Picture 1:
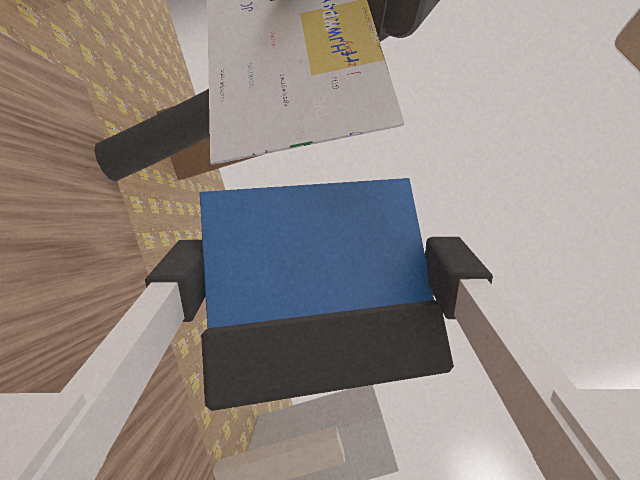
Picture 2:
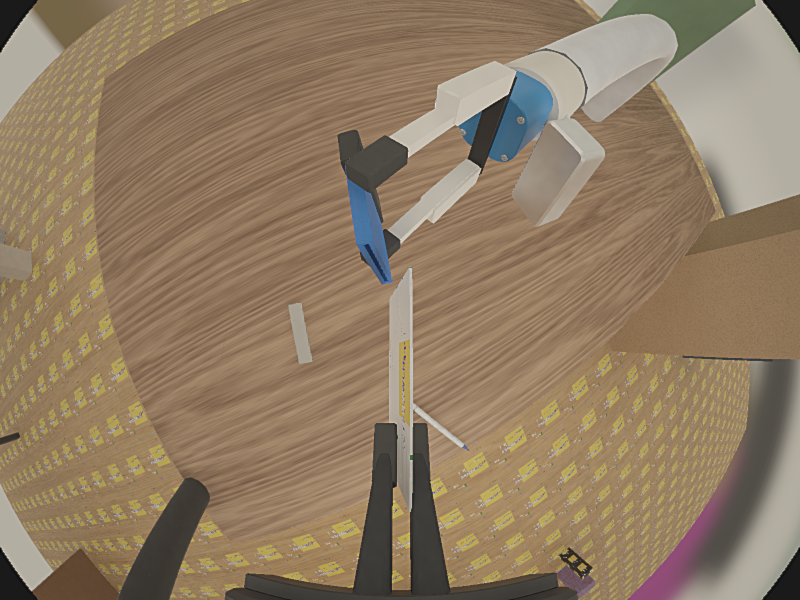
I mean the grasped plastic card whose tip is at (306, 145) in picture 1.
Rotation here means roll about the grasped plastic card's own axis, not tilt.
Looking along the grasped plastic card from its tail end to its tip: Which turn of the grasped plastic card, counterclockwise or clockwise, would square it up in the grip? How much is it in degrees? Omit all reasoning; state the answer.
Counterclockwise, 9°
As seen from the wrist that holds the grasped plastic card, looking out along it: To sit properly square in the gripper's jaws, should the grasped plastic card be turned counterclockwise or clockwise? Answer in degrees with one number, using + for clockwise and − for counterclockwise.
-9
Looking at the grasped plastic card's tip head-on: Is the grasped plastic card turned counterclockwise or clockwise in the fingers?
Counterclockwise
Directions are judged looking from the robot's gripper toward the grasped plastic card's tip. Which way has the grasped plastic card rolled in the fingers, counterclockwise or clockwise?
Clockwise
